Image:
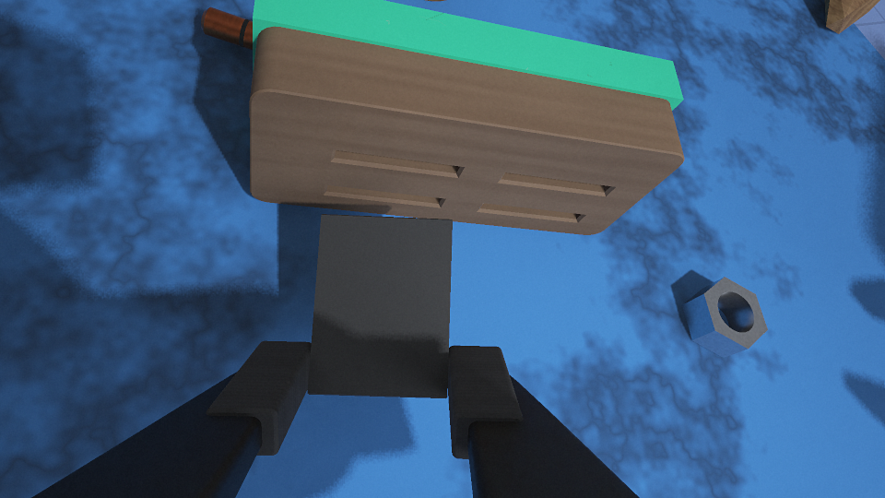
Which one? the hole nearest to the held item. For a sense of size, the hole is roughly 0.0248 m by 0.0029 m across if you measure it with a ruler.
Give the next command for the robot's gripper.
Swing the held item's back end 3.4° right and 13.7° toward the camera, pivoting on its leading end. Roll it 14.6° clockwise, as seen from its back end. Move the held item 2.2 mm right and 1.3 mm away from the camera. Then guide it straight in.
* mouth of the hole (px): (398, 164)
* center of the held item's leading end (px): (387, 217)
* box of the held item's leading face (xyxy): [321, 213, 452, 221]
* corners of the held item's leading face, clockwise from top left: (321, 213), (452, 219), (452, 221), (323, 216)
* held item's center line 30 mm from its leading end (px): (378, 384)
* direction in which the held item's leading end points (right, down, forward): [0.03, -0.98, 0.20]
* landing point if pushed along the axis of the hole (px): (387, 160)
